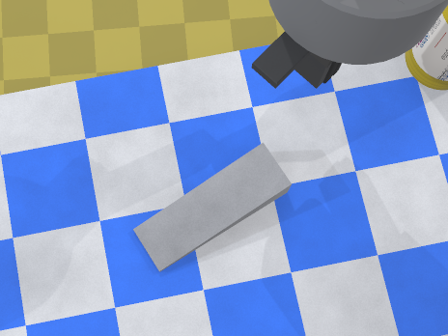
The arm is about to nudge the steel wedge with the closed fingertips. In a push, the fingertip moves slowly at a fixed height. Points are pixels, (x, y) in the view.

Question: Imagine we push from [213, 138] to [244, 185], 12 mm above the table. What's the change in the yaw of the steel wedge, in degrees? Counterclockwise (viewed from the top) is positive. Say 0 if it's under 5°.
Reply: -18
